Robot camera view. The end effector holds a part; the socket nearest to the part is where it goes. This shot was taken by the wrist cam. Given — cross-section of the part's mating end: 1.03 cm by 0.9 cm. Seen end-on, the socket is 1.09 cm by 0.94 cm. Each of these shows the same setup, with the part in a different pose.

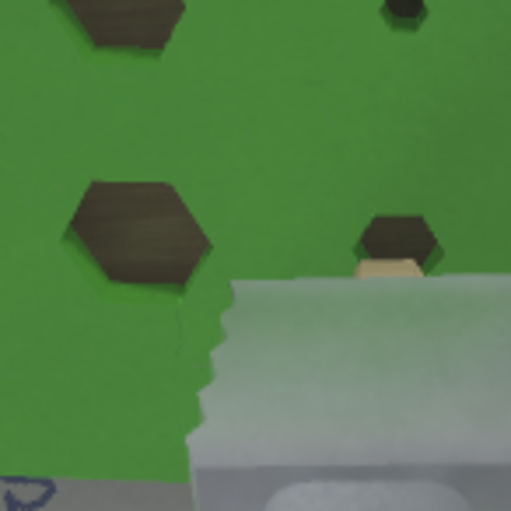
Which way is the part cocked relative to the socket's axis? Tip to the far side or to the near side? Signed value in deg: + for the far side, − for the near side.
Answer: +2
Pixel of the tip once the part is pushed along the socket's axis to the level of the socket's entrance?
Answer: (398, 177)

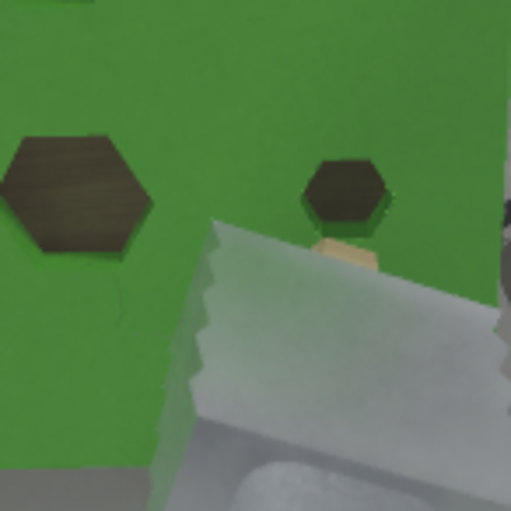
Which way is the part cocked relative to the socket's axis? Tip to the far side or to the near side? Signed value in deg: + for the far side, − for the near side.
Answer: -3
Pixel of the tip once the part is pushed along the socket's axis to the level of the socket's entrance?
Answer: (324, 185)

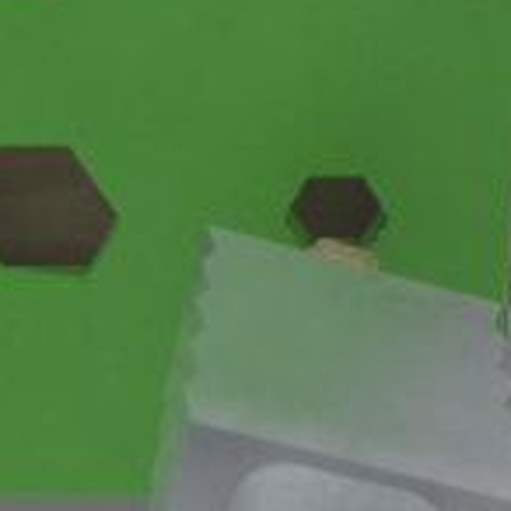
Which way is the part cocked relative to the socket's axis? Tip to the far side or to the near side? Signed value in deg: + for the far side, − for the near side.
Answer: 0
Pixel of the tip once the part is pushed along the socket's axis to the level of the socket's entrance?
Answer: (334, 243)
